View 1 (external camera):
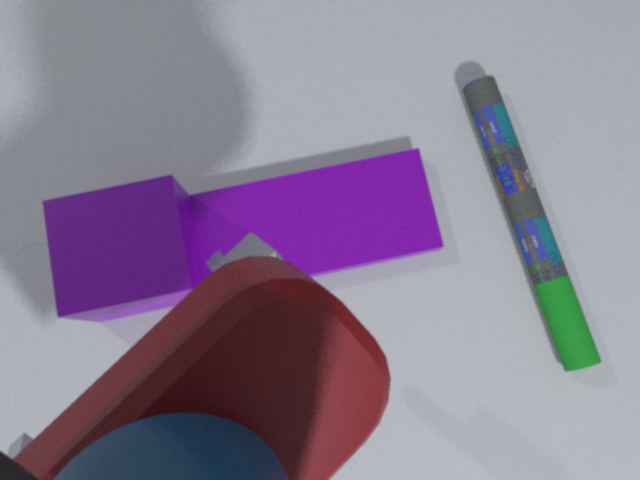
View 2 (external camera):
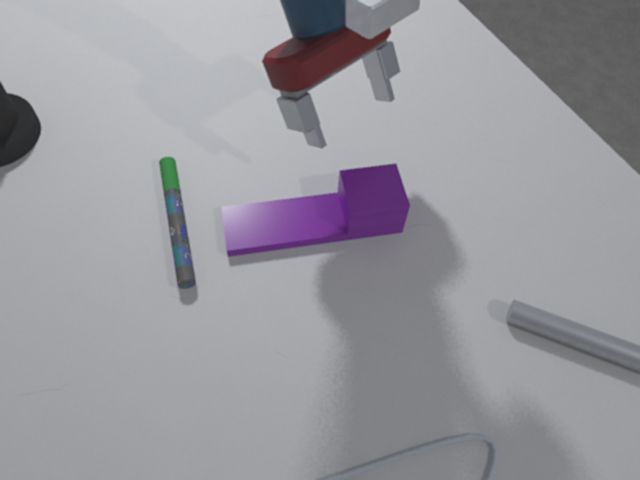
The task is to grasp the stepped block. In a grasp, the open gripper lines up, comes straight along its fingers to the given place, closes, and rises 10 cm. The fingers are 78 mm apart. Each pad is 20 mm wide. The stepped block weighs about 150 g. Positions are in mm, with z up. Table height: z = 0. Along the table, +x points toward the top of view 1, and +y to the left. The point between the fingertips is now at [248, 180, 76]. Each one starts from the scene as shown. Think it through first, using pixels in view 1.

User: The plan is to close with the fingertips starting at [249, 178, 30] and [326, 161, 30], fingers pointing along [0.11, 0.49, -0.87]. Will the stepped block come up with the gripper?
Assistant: Open fingertips: [177, 357] and [224, 179]
Their height above the table: 30 mm
Way in: clear.
The fingers overlap it by 12 mm from their tips.
They meet a corner or a slope.
That's too steep for friction to hold.
Answer: No.

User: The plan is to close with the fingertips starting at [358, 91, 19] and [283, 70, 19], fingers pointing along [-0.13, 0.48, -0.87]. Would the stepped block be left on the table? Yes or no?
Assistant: Open fingertips: [381, 118] and [431, 280]
Their height above the table: 19 mm
Way in: clear.
Between the pads: nothing. They close 3 mm short of it.
Answer: Yes
